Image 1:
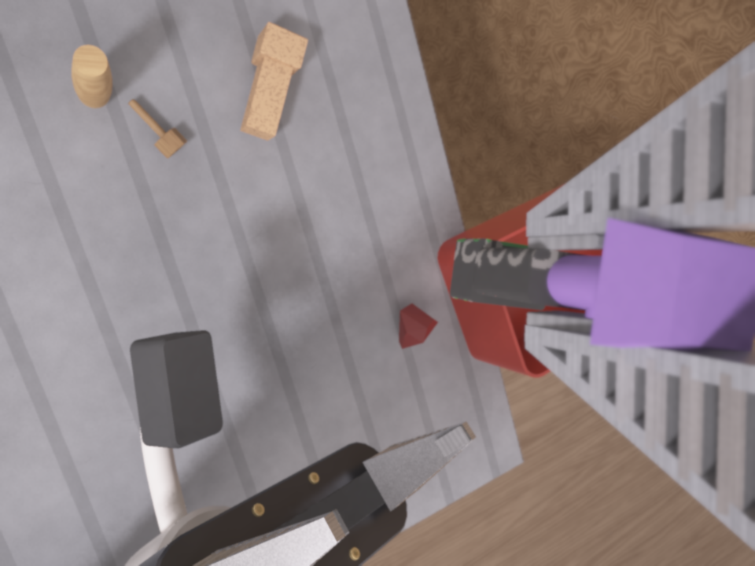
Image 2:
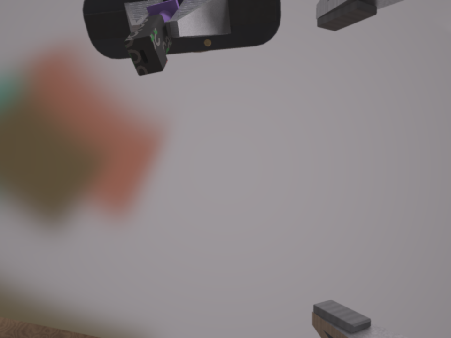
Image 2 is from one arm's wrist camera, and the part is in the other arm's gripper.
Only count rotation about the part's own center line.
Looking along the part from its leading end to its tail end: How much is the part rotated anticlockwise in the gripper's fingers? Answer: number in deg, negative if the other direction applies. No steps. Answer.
7.2
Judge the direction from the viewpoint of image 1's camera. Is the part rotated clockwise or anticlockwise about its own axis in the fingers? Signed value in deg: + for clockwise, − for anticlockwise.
7.2
